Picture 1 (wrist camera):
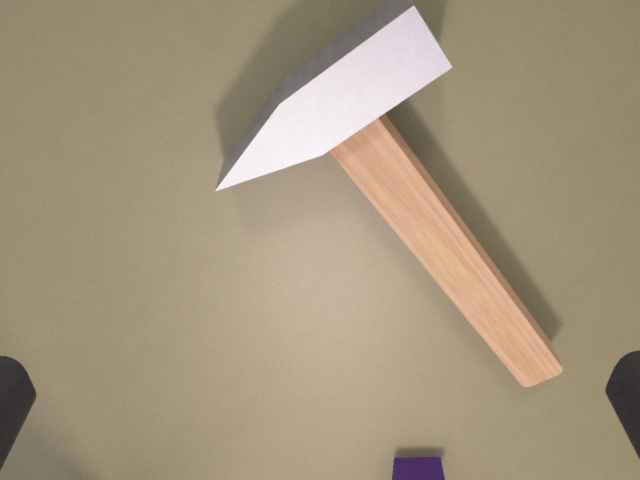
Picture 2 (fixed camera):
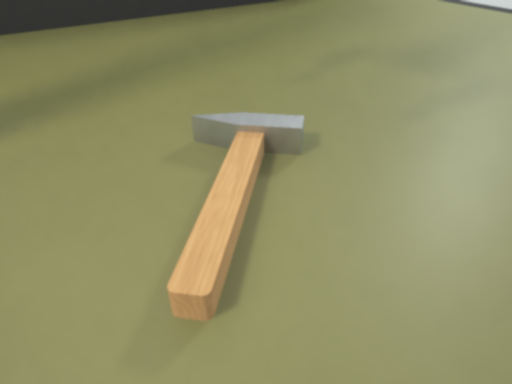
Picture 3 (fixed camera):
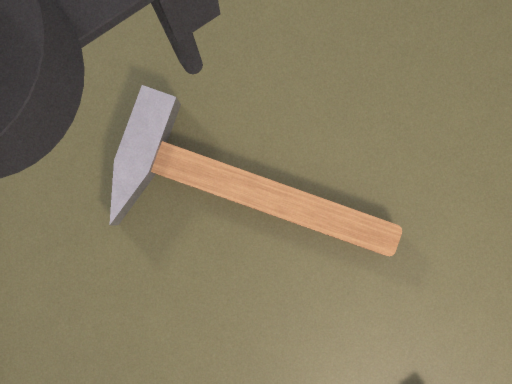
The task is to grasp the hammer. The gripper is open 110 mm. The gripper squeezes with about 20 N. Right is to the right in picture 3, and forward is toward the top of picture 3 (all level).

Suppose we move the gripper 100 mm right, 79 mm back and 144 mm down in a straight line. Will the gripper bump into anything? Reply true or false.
true
